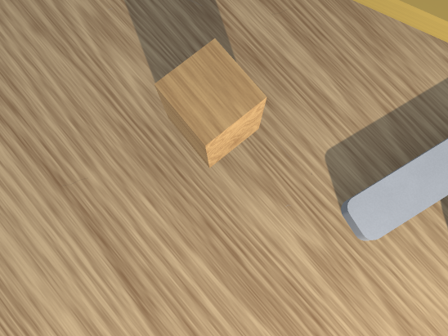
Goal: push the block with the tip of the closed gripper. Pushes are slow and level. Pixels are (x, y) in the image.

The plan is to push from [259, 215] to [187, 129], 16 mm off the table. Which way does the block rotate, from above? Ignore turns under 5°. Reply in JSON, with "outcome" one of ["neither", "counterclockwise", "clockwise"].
{"outcome": "clockwise"}
